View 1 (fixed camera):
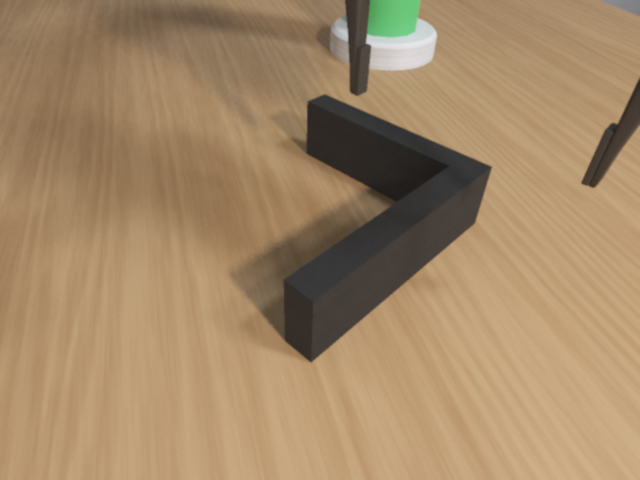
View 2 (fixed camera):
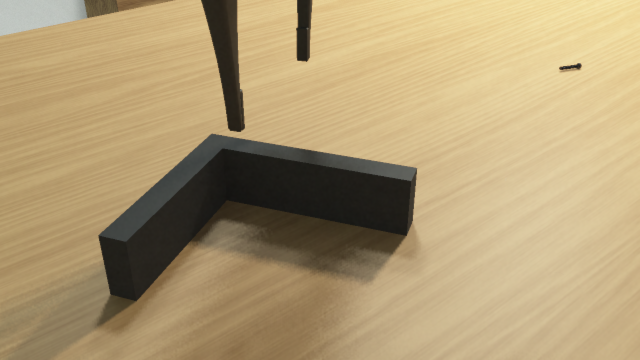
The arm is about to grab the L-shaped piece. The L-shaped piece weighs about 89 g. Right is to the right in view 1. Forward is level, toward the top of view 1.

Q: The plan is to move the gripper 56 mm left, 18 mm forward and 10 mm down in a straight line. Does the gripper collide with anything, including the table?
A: No.
